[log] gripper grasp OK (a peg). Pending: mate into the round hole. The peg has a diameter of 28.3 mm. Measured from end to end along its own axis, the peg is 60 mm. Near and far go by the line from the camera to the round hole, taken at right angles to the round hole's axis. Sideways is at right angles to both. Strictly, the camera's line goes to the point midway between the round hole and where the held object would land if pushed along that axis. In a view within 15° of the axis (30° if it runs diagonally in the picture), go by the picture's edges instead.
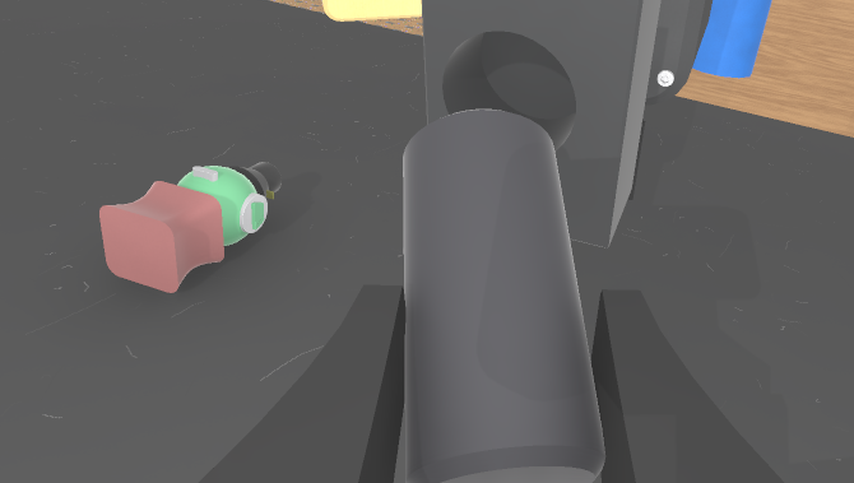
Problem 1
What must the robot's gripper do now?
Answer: Tilt the peg's rear end 33° to the left and 5° nearer to the camera, pivoting on its tip. Move the peg 2 mm to the left. Then push it straight in.
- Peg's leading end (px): (478, 152)
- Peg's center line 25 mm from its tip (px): (489, 269)
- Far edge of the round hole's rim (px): (471, 143)
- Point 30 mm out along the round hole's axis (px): (448, 170)
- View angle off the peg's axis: 52°
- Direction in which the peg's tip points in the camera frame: [-0.11, -0.82, 0.57]
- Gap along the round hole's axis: 20 mm
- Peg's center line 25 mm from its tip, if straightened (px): (419, 226)
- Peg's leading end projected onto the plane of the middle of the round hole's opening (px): (515, 106)
